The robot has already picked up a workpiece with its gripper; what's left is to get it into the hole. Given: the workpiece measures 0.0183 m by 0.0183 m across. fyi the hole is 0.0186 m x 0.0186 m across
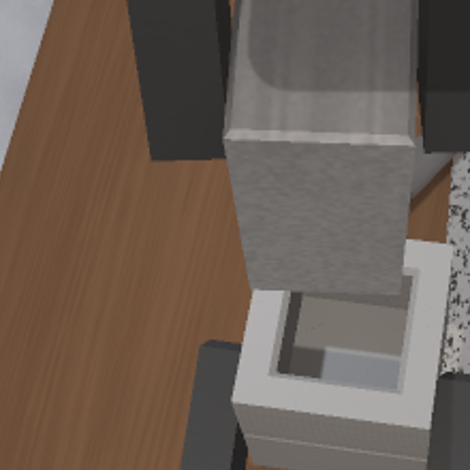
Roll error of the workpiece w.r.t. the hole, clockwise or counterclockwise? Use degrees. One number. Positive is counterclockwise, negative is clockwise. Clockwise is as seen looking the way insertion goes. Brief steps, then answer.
Across its leading end, its midline runs from (261, 222) to (395, 227)
Matched to the hole, that would run from (262, 215) to (395, 234)
So it's rolled about 7° counterclockwise
Final answer: 7
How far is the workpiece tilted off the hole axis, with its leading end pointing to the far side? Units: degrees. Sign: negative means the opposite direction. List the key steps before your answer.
If it were straight, the workpiece would be seen about 24° from end-on
It's seen about 22° from end-on
Its rear end leans 24 - 22 = 2° to the near side, so its leading end points to the far side
Final answer: 2
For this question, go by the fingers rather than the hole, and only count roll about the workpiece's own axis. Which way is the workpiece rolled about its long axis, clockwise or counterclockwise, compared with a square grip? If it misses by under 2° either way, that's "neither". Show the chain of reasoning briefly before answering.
Across its leading end, its midline runs from (261, 222) to (395, 227)
Square in the fingers, that would run from (261, 227) to (395, 223)
So it's rolled about 4° clockwise
Final answer: Clockwise
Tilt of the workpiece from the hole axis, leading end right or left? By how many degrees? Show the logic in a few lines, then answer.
Leading end at (328, 225)
30 mm back along its center line: (325, 118)
If it were straight, that would be at (315, 110)
The difference has a component of 9.0 px right
At about 9.4 px/mm, that's 9.0 / 9.4 = 1.0 mm
Its rear end leans asin(1.0 / 30) = 2° that way, so its leading end points left
Final answer: 2° left
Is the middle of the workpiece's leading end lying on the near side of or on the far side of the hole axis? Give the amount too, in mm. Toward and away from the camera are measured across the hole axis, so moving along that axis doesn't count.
3.4 mm to the near side
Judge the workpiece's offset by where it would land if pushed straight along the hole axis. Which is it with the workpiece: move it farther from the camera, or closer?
Move it farther from the camera, 3.4 mm.
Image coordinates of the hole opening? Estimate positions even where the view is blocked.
(345, 321)
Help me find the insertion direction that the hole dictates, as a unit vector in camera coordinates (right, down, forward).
[0.02, 0.45, 0.89]
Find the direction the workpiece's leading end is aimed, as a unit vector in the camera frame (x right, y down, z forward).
[-0.02, 0.42, 0.91]
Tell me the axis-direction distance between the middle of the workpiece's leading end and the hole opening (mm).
44.2
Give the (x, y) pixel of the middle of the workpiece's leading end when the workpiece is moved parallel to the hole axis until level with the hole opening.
(342, 343)
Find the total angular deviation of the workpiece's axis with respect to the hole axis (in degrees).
3
